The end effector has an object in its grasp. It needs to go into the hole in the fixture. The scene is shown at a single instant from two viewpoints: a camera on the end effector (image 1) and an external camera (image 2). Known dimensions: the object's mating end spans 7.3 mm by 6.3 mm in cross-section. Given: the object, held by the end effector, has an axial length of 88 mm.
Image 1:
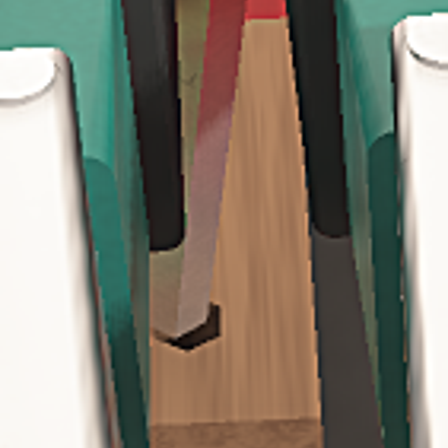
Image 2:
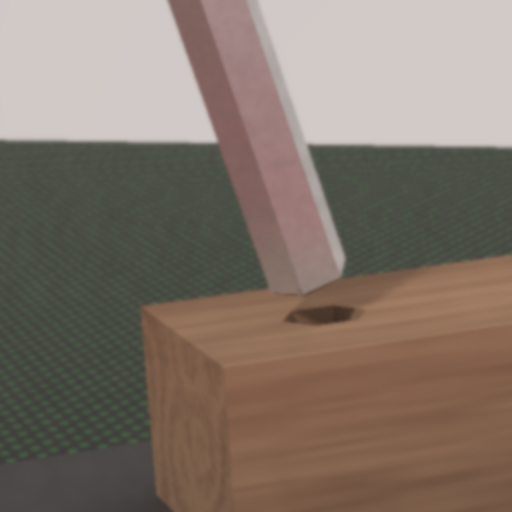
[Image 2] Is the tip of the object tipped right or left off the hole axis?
right
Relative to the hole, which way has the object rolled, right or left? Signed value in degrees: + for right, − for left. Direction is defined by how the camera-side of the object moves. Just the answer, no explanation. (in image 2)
2
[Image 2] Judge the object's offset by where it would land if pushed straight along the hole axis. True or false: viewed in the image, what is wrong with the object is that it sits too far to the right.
False
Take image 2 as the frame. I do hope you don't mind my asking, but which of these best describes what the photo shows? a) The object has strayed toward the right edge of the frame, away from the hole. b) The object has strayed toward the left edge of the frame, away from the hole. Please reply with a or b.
b
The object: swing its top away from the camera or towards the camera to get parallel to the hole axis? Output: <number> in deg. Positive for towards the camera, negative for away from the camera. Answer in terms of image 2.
-12
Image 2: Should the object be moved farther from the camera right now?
No
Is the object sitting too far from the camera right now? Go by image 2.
Yes
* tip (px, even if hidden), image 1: (173, 306)
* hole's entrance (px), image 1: (187, 322)
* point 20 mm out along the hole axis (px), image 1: (171, 174)
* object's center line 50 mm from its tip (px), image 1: (201, 24)
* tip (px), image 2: (309, 279)
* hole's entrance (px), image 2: (324, 315)
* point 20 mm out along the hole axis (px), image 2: (308, 86)
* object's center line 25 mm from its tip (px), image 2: (218, 16)
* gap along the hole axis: 3.1 mm
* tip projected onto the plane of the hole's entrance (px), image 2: (312, 314)
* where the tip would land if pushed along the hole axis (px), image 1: (176, 328)
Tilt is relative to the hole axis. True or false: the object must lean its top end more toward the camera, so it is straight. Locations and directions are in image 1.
False
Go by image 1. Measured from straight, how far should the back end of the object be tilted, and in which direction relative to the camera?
18°, away from the camera
